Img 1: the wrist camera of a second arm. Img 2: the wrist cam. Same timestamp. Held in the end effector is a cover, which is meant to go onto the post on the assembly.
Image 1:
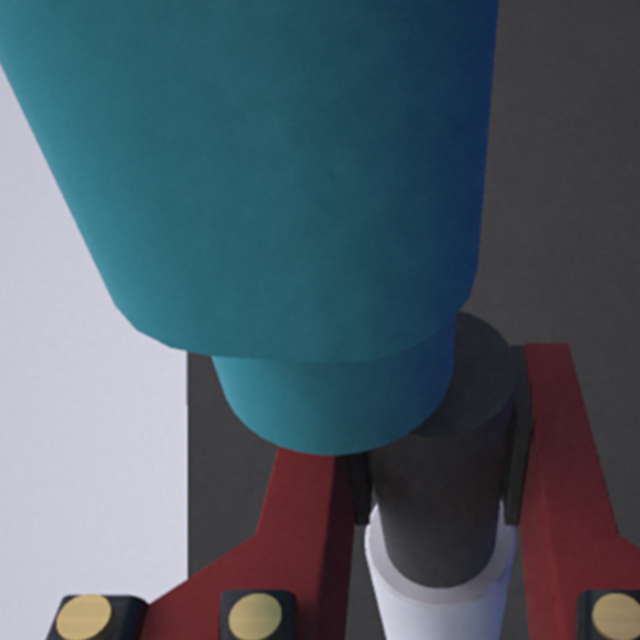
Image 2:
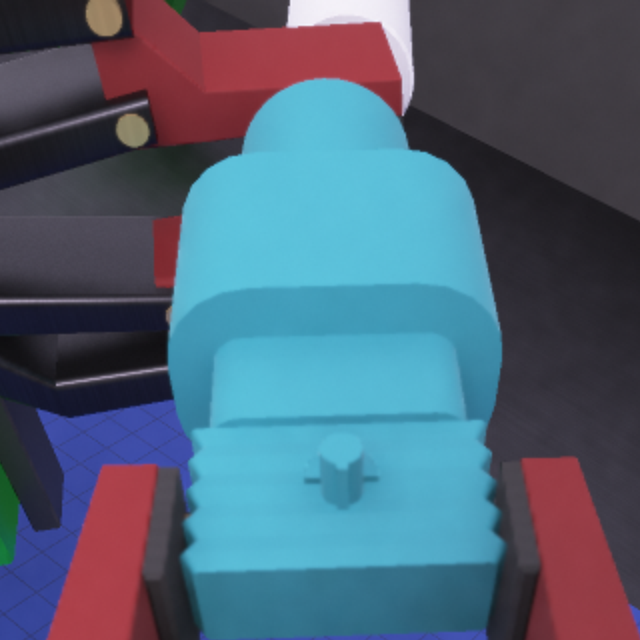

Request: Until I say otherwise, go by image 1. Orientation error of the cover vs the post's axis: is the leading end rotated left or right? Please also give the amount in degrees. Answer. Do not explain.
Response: Left, 2.2 degrees

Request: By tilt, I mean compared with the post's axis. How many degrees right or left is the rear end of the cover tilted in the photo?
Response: 2.2° right.

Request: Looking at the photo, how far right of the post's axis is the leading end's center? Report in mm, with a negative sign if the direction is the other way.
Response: -10.1

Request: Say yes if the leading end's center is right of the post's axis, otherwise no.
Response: No

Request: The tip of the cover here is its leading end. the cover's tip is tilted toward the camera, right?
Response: yes
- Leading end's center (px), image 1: (338, 361)
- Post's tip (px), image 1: (434, 368)
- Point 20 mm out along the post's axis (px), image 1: (430, 227)
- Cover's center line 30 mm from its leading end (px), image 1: (298, 83)
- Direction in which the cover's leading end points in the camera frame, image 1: [-0.01, 0.56, 0.83]
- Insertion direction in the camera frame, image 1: [0.02, 0.52, 0.86]
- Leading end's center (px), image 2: (325, 162)
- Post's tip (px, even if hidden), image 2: (344, 211)
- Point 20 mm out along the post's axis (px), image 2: (342, 287)
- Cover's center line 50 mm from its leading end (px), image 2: (336, 399)
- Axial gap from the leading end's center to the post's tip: 3.8 mm
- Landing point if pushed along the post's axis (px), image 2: (326, 149)
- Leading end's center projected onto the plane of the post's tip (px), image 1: (343, 383)

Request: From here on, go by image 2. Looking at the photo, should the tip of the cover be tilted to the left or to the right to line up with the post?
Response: To the right.
